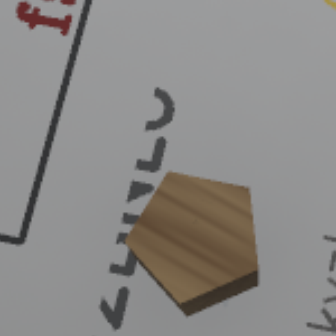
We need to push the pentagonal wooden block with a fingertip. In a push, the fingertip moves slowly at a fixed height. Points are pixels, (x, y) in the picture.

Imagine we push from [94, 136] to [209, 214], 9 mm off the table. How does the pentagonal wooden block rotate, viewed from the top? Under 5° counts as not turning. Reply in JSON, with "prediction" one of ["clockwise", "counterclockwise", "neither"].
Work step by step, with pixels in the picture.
In the picture, it goes mostly right.
The center of mass is at [198, 244].
The push's line passes above the center of mass.
Pushing right, above the center of mass, turns it clockwise.
Answer: {"prediction": "clockwise"}
